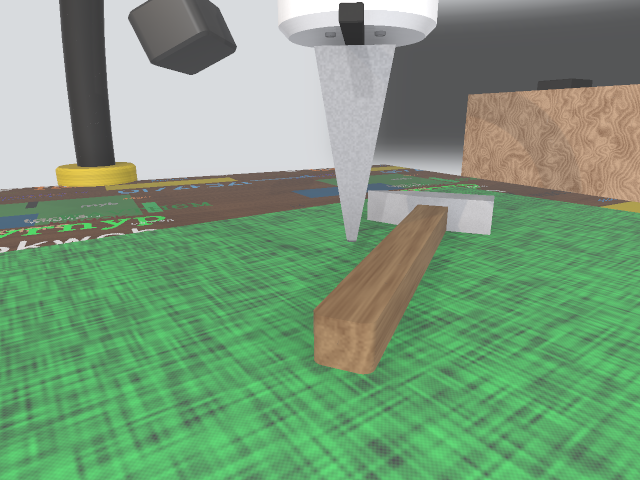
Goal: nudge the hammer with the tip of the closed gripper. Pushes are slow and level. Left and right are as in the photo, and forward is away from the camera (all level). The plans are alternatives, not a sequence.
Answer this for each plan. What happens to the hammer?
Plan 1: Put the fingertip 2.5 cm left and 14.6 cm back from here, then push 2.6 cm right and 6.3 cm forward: It slides along with almost no turn.
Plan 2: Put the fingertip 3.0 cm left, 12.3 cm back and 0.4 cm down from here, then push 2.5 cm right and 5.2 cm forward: It slides along with almost no turn.
